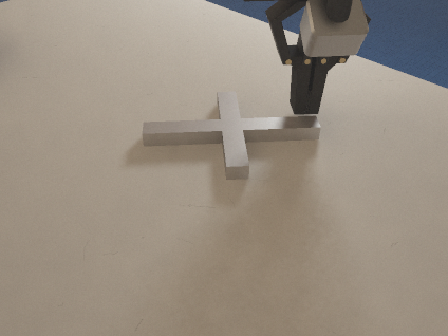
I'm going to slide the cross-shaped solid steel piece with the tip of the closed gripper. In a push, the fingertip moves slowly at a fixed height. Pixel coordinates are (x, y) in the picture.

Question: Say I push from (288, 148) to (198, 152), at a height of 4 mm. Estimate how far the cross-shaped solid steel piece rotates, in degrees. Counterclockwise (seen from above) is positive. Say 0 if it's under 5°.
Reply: -30
